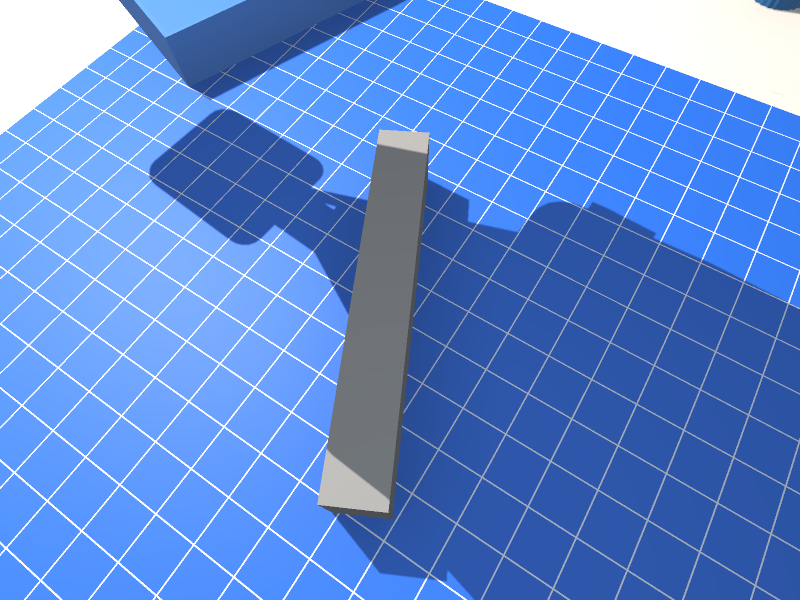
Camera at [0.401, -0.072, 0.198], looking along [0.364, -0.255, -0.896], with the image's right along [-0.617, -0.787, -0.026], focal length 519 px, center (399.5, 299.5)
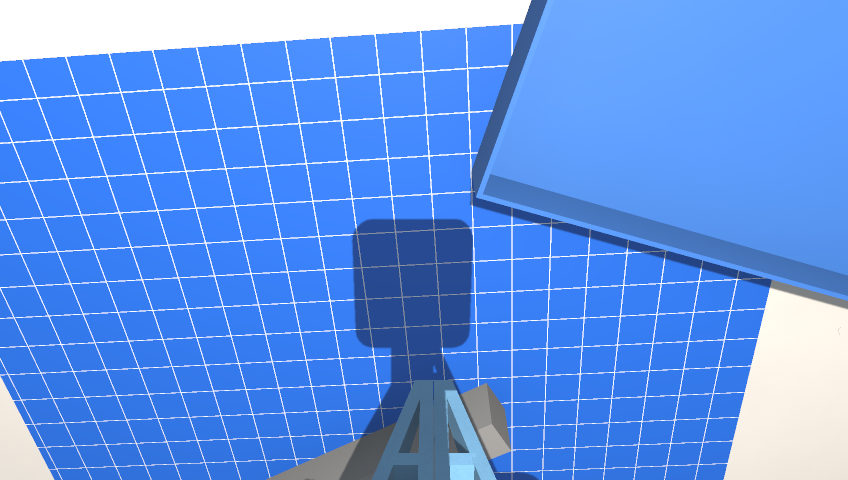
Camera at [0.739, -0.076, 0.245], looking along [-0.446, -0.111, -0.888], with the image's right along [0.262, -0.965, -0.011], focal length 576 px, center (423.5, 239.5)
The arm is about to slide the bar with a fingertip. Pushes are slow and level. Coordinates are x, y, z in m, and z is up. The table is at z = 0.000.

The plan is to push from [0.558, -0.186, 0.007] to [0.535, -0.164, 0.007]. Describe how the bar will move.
It slides along with almost no turn.
